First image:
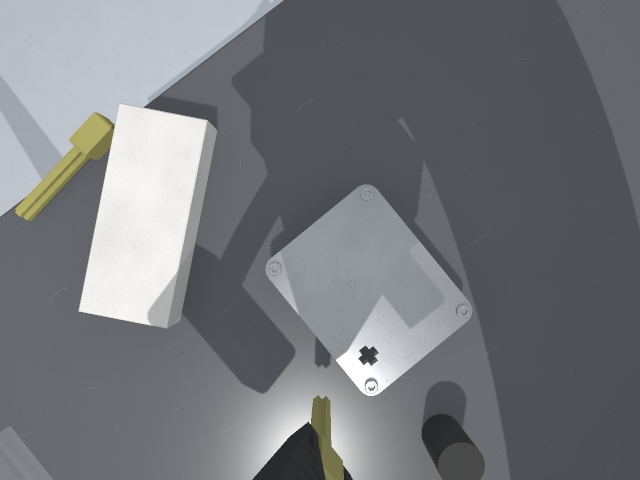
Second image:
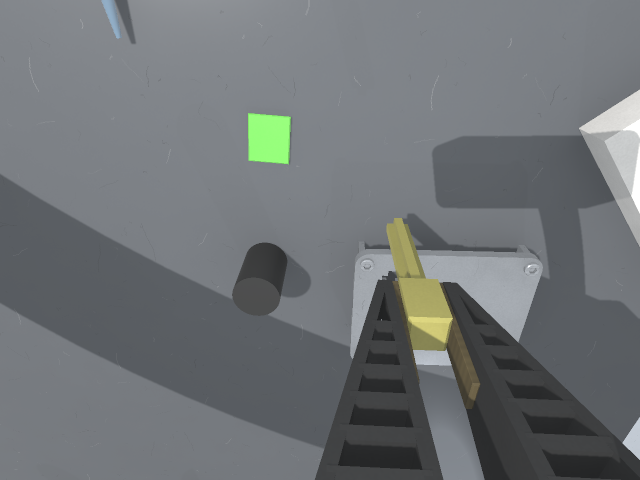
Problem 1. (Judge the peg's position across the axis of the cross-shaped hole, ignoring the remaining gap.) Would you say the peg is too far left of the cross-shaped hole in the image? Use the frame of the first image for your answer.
Yes
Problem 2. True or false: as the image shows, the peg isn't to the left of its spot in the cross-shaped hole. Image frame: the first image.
False
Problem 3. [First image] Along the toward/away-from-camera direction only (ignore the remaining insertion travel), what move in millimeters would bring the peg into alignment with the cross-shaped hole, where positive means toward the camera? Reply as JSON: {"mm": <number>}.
{"mm": 17}
